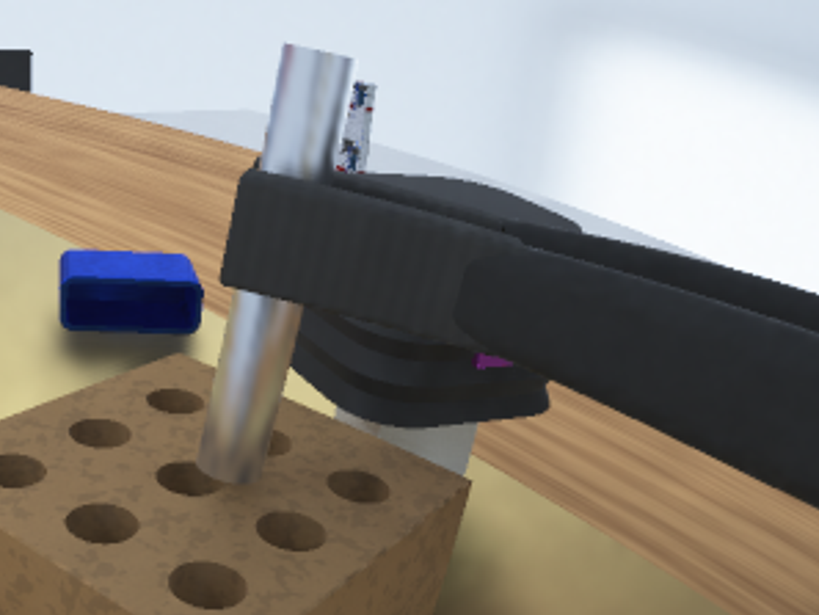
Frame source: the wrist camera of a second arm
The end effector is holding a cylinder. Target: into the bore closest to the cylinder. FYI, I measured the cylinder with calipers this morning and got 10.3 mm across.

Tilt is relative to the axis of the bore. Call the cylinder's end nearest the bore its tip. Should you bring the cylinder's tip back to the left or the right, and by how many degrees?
The right, 5°
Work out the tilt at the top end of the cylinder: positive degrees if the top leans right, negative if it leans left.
+5°
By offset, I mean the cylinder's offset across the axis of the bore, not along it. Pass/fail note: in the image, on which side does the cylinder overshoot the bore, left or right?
Right
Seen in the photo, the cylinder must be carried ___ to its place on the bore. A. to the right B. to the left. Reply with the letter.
B
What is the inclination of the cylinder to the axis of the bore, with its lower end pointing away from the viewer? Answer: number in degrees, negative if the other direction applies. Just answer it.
-4
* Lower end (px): (228, 467)
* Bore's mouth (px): (189, 478)
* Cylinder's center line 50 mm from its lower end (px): (302, 141)
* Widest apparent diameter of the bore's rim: 68 px
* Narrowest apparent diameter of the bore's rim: 34 px
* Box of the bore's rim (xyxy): [155, 461, 223, 496]
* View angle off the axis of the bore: 60°
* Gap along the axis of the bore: 2.9 mm
